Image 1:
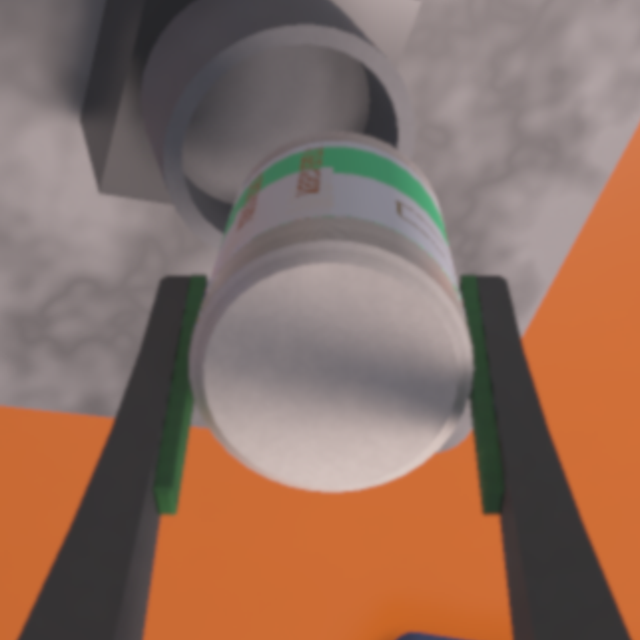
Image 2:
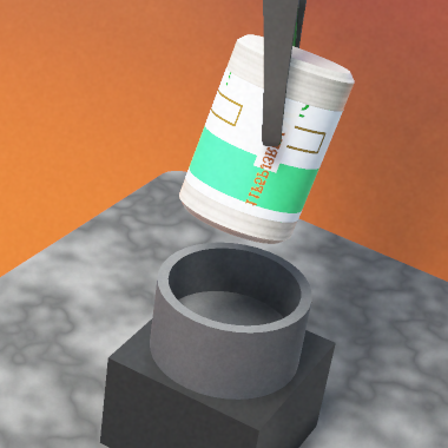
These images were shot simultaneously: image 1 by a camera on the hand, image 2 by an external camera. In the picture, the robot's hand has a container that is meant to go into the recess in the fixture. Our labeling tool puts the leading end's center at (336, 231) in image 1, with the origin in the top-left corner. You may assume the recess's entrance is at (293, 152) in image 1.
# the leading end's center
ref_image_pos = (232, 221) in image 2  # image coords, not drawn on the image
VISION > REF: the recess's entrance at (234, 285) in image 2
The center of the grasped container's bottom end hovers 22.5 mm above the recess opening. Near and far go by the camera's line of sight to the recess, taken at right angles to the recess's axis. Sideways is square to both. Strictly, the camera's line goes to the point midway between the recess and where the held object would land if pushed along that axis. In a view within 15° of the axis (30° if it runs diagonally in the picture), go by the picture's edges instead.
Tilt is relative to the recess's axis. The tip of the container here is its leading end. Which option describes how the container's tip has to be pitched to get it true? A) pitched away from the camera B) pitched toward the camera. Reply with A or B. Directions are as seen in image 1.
B

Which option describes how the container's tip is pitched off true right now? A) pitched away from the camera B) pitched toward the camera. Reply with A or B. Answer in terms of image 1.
A

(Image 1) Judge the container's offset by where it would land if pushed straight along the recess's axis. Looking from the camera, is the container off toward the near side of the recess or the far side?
Far side

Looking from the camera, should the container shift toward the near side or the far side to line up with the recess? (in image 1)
Near side
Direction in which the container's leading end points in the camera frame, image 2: [-0.31, 0.90, 0.30]
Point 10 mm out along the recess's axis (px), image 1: (309, 178)
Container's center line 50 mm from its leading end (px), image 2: (297, 56)
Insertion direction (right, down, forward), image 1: [-0.31, -0.55, 0.77]
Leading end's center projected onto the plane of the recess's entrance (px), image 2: (222, 284)
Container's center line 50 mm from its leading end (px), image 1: (330, 377)

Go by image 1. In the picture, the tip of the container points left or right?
right

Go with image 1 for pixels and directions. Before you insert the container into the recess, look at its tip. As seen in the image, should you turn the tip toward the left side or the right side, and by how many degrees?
The left side, 11 degrees
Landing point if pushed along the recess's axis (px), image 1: (299, 169)
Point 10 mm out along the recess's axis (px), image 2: (239, 257)
